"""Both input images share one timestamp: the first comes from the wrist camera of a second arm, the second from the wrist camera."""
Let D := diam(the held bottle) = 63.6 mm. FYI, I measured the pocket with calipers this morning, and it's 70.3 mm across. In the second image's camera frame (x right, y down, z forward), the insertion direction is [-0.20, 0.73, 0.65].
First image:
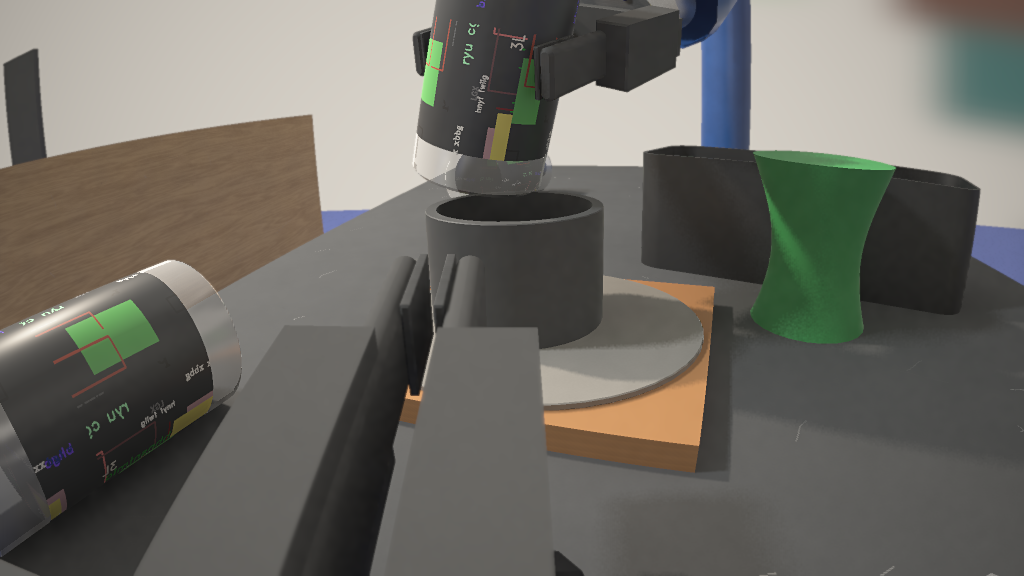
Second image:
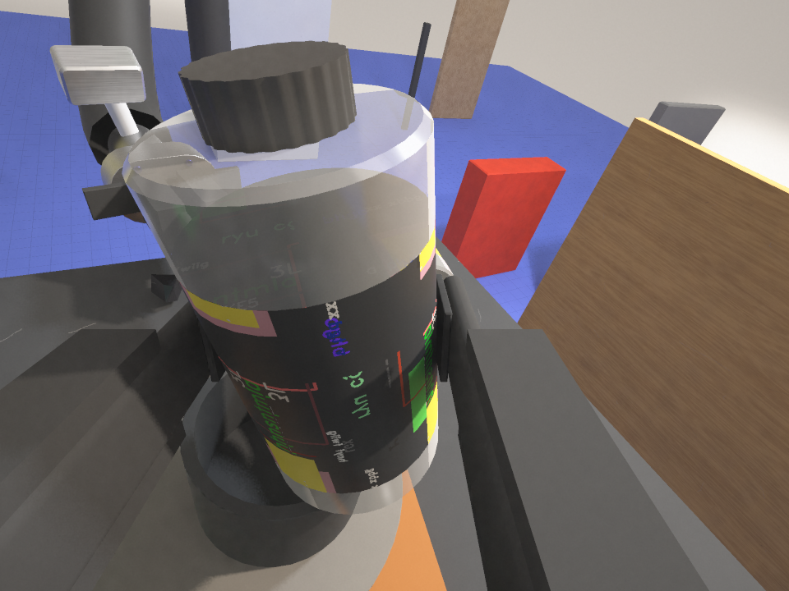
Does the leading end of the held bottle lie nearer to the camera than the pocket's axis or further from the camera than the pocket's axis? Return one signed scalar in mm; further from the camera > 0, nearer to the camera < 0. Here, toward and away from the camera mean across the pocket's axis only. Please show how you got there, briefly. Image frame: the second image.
The second image: lower end at (358, 432), pocket at (285, 419)
The first image: lower end at (476, 174), pocket at (514, 204)
Let g be the gap along the axis, d the offset away from the second image's camera, and s the offset to the right in the second image
s ≈ 30.1 mm
In the second image it looks -5.3 mm out along the axis: 0.52 g + 0.85 d - 0.13 s = -5.3
In the first image it looks 15.7 mm out along the axis: 0.98 g - 0.14 d + 0.12 s = 15.7
Solving: g = 11.1 mm, d = -8.4 mm
Answer: -8.4
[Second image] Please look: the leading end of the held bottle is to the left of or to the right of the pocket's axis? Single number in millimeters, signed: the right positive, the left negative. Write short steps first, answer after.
Lower end at (358, 432), pocket at (285, 419)
Gap along the axis ≈ 11.2 mm
Pushed straight in, it lands at (354, 446)
Its miss has a component of 72.4 px to the right
Scale that way ≈ 2.41 px/mm
Offset = 72.4 / 2.41 = 30.0 mm
Answer: +30.0
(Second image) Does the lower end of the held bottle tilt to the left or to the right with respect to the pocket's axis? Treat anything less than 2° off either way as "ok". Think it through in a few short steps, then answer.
Lower end at (358, 432)
50 mm back along its center line: (337, 348)
If it were straight, that would be at (381, 351)
The difference has a component of 43.5 px to the left
At about 3.13 px/mm, that's 43.5 / 3.13 = 13.9 mm
Its top leans asin(13.9 / 50) = 16° that way, so its lower end points to the right
Answer: right
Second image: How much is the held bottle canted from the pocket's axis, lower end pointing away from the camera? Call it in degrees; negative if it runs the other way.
0
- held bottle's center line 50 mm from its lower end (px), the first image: (493, 74)
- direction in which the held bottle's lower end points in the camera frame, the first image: [-0.18, 0.86, 0.48]
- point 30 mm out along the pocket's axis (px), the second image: (288, 376)
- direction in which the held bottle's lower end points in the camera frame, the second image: [0.08, 0.75, 0.65]
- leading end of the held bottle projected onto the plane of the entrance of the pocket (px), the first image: (477, 196)
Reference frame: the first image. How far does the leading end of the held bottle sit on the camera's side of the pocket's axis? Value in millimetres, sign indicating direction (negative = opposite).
-26.2
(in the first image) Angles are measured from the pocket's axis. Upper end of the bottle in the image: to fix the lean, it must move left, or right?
left
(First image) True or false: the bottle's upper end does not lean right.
false
